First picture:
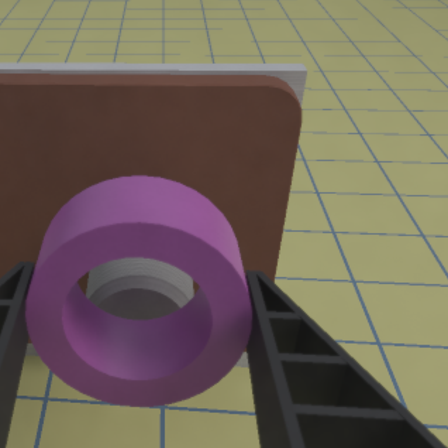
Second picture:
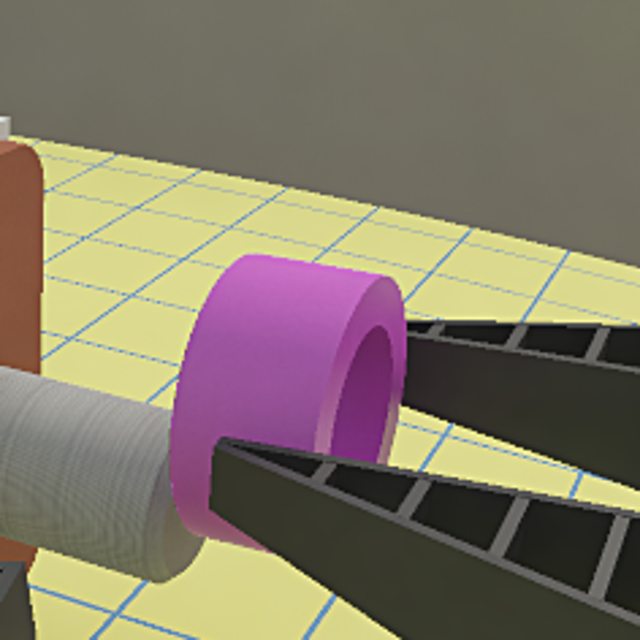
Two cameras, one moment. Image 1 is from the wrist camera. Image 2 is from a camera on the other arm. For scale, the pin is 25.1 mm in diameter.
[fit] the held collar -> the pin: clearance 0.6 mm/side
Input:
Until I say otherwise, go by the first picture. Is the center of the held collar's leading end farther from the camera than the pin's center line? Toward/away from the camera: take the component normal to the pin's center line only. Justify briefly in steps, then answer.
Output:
The first picture: leading end at (138, 266), pin at (138, 326)
The second picture: leading end at (230, 395), pin at (194, 505)
Let g be the gap along the axis, d the offset away from the first picture's camera, and s the offset to the right in the first picture
s ≈ -0.5 mm
In the first picture it looks -12.0 mm out along the axis: 0.63 g + 0.77 d = -12.0
In the second picture it looks 0.7 mm out along the axis: 0.94 g + 0.18 d + 0.28 s = 0.7
Solving: g = 4.6 mm, d = -19.3 mm
=> No
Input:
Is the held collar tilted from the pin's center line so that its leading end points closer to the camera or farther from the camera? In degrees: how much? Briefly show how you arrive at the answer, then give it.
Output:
If it were straight, the held collar would be seen about 34° from end-on
It's seen about 31° from end-on
Its back end leans 34 - 31 = 3° closer to the camera, so its leading end points farther from the camera
=> Farther, 3°
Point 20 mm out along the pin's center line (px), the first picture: (136, 392)
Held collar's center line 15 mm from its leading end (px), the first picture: (136, 309)
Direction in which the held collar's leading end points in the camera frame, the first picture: [0.12, -0.50, 0.86]
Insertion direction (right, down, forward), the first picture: [0.12, -0.54, 0.83]
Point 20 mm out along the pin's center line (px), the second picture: (323, 541)
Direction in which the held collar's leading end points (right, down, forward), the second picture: [-0.93, -0.22, 0.29]
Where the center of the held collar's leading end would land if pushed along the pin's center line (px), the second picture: (200, 387)
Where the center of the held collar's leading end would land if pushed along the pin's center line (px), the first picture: (138, 253)
